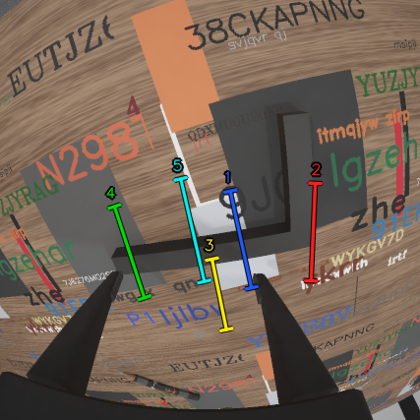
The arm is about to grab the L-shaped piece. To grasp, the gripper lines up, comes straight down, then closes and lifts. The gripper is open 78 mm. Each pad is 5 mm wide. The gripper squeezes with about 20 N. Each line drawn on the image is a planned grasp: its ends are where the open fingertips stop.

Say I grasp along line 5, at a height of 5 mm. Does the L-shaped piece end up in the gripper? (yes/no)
yes
